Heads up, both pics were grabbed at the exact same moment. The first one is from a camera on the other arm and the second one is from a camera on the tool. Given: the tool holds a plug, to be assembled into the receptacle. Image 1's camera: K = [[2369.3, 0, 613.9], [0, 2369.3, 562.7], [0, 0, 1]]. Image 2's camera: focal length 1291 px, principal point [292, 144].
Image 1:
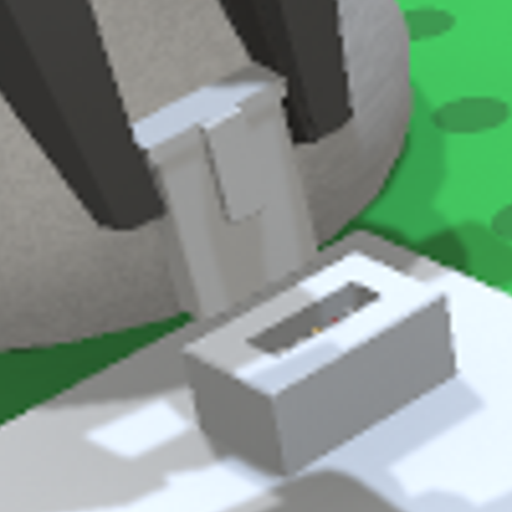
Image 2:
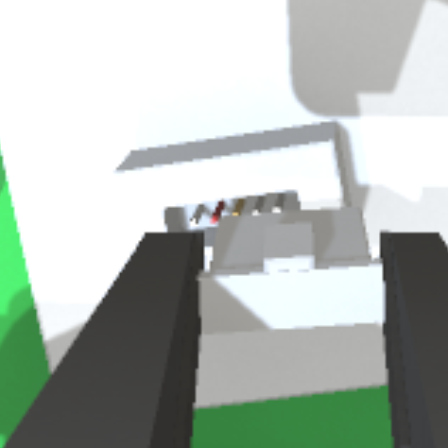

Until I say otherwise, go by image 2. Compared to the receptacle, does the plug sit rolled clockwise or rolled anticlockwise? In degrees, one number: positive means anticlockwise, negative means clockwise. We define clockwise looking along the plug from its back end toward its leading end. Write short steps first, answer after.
Across its leading end, its midline runs from [220, 237] to [363, 227]
Matched to the receptacle, that would run from [221, 244] to [362, 221]
So it's rolled about 5° clockwise
Final answer: -5
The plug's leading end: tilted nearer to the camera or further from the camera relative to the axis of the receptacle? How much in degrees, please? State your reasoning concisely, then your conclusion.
If it were straight, the plug would be seen about 18° from end-on
It's seen about 16° from end-on
Its back end leans 18 - 16 = 2° nearer to the camera, so its leading end points further from the camera
Final answer: 2 degrees further
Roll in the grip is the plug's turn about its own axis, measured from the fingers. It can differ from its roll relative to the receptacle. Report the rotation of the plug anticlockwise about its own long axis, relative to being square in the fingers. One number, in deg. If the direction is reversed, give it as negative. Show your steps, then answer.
Across its leading end, its midline runs from [220, 237] to [363, 227]
Square in the fingers, that would run from [220, 232] to [363, 232]
So it's rolled about 4° anticlockwise
Final answer: 4
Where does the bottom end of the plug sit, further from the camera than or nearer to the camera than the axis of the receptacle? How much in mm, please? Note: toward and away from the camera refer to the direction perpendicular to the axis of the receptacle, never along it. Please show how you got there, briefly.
Image 2: leading end at [291, 232], receptacle at [233, 221]
Image 1: leading end at [251, 282], receptacle at [315, 318]
Let g be the gap along the axis, d the offset away from image 2's camera, and s the offset to the right in image 2
s ≈ 6.6 mm
In image 2 it looks -1.3 mm out along the axis: 0.31 g + 0.95 d - 0.07 s = -1.3
In image 1 it looks 4.8 mm out along the axis: 0.86 g + 0.51 d - 0.07 s = 4.8
Solving: g = 8.2 mm, d = -3.6 mm
Final answer: 3.6 mm nearer
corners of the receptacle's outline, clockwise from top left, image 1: [244, 341], [352, 280], [384, 295], [275, 358]
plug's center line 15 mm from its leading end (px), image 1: [218, 162]
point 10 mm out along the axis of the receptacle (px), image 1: [301, 240]
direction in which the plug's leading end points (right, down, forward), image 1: [0.13, 0.75, 0.65]
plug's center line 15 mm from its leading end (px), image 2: [291, 276]
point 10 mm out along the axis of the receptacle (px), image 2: [222, 247]
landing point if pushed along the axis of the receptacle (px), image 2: [297, 211]
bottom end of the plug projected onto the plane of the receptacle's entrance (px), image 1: [263, 348]
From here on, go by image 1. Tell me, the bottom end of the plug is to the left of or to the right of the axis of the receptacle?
left
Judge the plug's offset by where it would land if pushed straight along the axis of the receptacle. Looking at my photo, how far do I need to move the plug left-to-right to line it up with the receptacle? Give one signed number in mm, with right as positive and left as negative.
+6.1 mm
